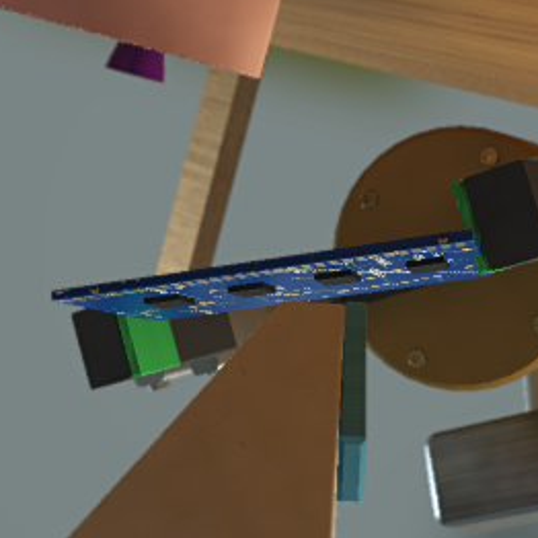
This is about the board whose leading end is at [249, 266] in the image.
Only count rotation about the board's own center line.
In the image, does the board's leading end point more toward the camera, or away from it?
toward

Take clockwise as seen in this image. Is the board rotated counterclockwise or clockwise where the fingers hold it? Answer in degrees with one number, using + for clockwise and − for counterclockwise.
7
